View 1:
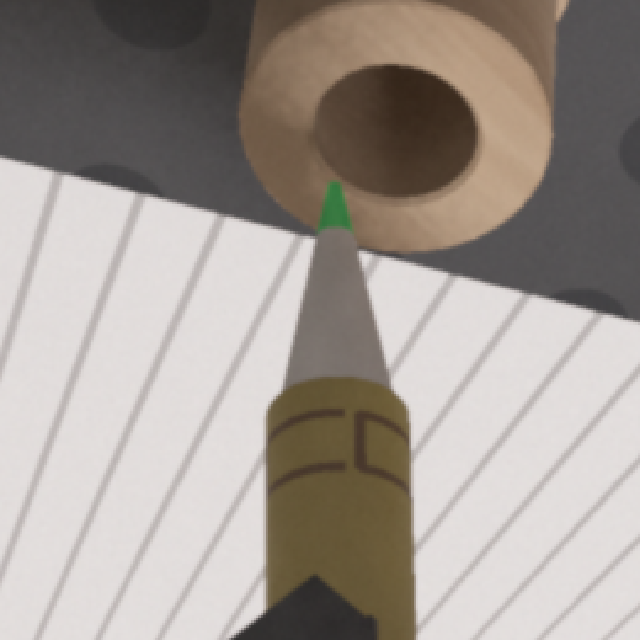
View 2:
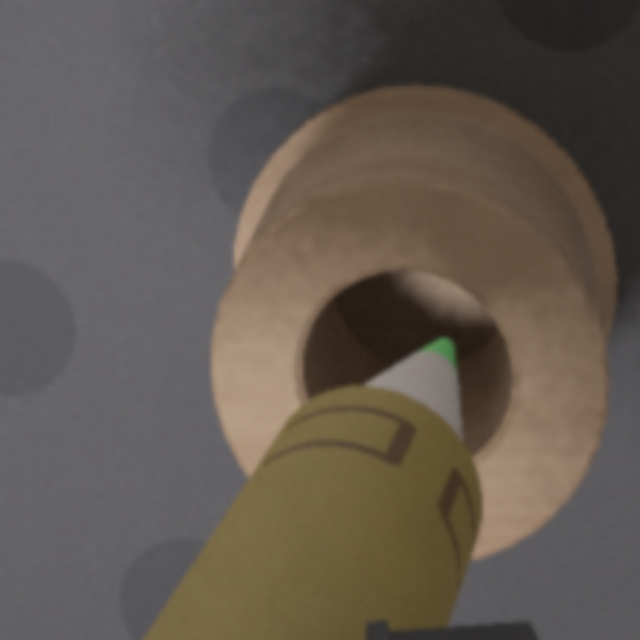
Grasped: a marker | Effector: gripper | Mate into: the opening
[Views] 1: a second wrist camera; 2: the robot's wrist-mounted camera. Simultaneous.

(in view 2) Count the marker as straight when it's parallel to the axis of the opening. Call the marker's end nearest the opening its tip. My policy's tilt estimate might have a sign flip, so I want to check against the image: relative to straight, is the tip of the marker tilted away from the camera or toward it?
The tip is tilted toward the camera.

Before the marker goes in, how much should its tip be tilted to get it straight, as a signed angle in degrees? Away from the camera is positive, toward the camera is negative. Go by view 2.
+2°

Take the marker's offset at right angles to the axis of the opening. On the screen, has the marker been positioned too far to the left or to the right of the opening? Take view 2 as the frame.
It has been positioned too far to the right.

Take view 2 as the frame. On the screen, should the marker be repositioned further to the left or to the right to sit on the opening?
It should be repositioned further to the left.

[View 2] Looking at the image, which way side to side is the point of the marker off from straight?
Right

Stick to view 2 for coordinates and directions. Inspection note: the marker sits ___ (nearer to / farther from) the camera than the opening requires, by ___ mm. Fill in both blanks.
Nearer to, 5 mm
